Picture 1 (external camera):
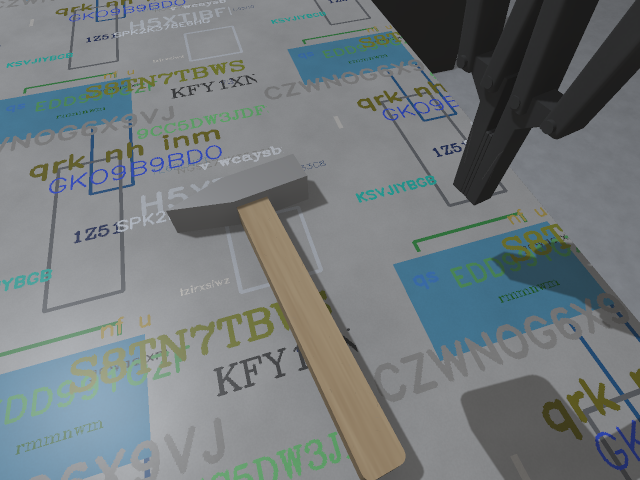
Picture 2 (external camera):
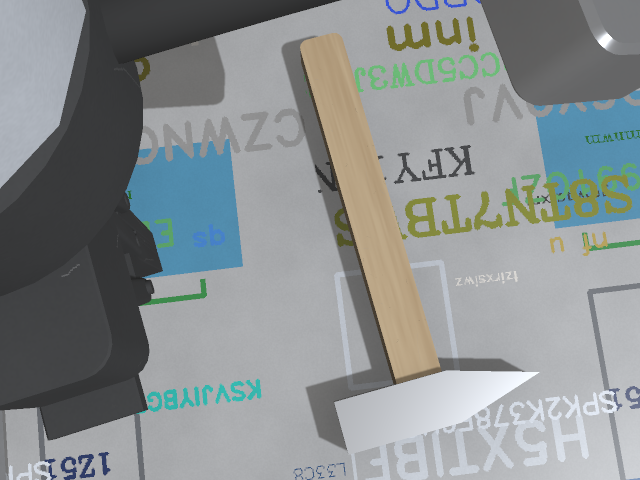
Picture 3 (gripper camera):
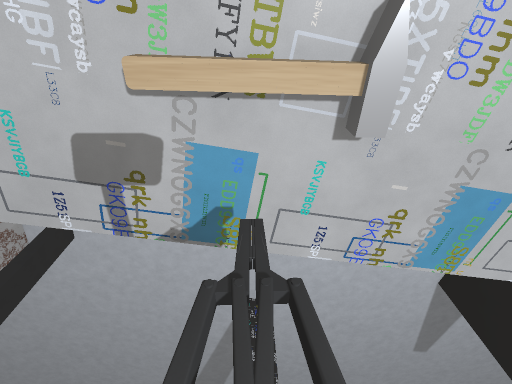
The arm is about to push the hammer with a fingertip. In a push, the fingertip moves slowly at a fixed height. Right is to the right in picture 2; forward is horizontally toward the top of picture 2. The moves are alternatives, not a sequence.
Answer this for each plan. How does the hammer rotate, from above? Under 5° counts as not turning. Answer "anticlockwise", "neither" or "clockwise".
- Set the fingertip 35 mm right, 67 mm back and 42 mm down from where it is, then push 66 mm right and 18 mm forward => neither
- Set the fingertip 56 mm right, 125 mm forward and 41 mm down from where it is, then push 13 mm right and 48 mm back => neither
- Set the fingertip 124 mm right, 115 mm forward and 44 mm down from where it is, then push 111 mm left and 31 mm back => anticlockwise
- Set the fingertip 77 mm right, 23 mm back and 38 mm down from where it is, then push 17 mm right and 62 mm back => anticlockwise
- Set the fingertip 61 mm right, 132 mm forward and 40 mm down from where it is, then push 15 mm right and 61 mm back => neither
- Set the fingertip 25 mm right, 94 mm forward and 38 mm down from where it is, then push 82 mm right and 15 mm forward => clockwise
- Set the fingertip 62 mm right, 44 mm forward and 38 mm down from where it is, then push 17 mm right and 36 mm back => neither
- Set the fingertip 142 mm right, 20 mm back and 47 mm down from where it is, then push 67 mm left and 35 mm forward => anticlockwise
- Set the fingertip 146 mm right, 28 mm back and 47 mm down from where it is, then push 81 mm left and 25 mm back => anticlockwise
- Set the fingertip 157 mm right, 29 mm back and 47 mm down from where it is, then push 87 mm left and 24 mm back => anticlockwise
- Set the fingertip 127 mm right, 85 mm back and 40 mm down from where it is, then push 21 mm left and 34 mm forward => neither
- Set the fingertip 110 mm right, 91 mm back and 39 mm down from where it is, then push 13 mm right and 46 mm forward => anticlockwise
